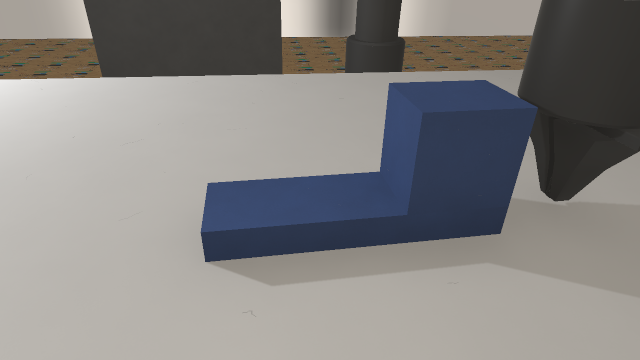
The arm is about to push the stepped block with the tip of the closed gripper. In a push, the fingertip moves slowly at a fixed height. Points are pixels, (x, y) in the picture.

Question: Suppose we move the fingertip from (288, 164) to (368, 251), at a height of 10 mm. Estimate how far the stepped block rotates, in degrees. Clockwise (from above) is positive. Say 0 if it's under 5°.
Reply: -52
